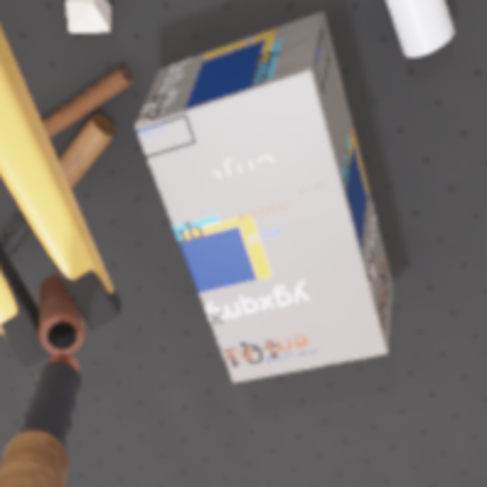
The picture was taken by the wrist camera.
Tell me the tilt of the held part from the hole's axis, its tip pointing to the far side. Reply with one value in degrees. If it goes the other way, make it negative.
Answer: 5

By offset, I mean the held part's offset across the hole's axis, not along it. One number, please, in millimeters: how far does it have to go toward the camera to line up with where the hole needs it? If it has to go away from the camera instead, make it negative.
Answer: +3.4 mm

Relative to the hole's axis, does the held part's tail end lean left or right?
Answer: left
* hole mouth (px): (62, 335)
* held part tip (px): (63, 367)
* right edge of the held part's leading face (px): (78, 366)
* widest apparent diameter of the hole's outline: 31 px
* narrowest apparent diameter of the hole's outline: 29 px
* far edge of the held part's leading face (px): (64, 381)
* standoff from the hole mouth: 8.4 mm
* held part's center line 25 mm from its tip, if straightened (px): (67, 425)
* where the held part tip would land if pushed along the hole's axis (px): (62, 350)
